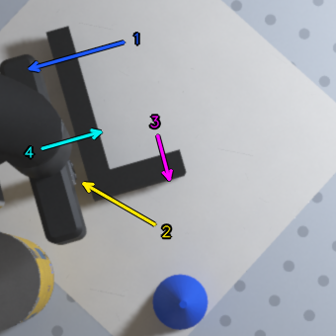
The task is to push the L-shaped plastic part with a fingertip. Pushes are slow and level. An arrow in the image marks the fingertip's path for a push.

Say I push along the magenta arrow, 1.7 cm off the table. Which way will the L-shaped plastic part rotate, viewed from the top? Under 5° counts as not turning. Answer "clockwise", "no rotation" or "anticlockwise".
clockwise
